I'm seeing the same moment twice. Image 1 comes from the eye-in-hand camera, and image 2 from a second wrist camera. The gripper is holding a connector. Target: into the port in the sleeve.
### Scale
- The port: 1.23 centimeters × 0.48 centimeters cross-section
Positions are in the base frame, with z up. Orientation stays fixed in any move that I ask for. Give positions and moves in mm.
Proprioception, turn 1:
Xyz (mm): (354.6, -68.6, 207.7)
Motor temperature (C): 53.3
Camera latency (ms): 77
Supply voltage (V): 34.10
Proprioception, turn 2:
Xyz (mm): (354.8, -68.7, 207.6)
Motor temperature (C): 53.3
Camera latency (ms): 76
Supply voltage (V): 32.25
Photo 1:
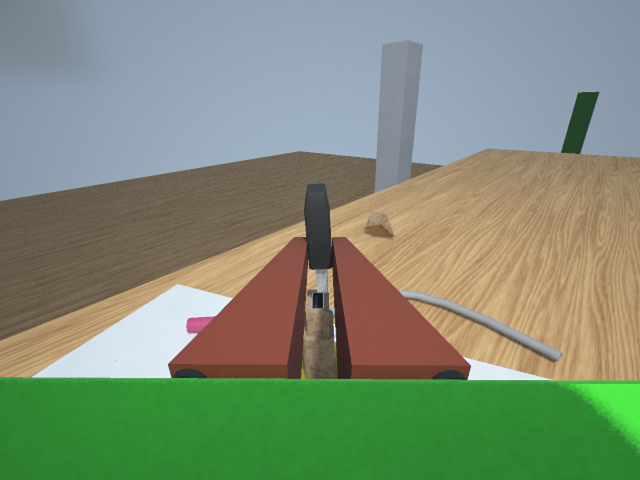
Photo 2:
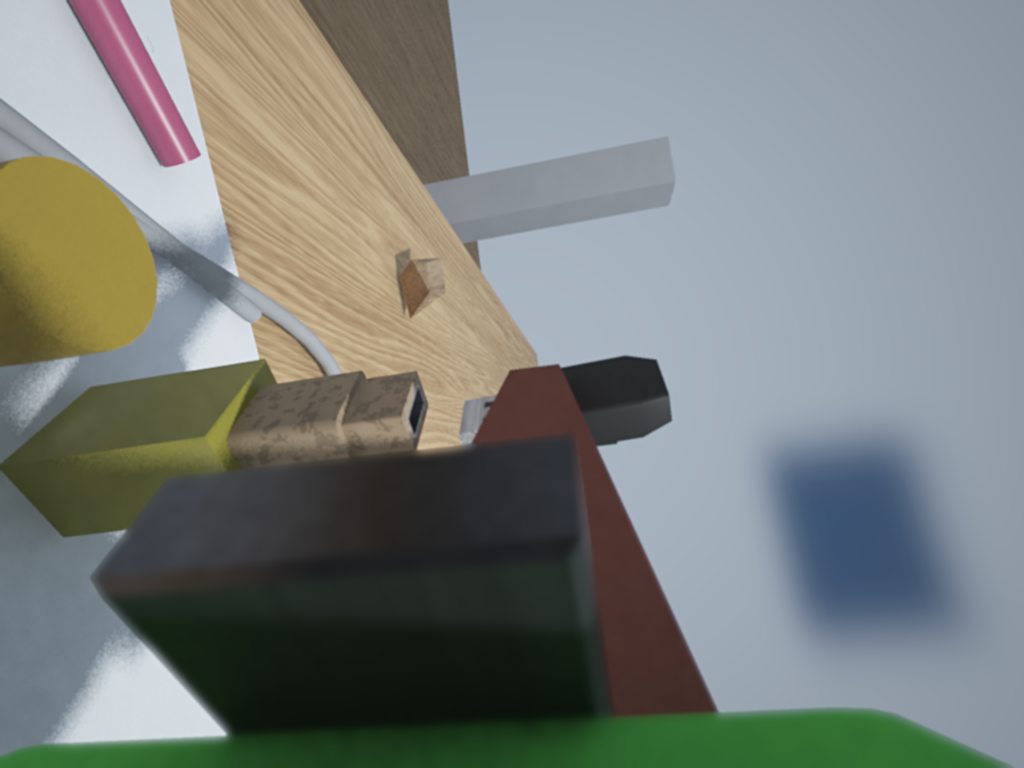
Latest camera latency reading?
76 ms
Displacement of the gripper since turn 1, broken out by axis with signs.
(0.2, -0.1, -0.1)
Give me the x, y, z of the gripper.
(354.8, -68.7, 207.6)
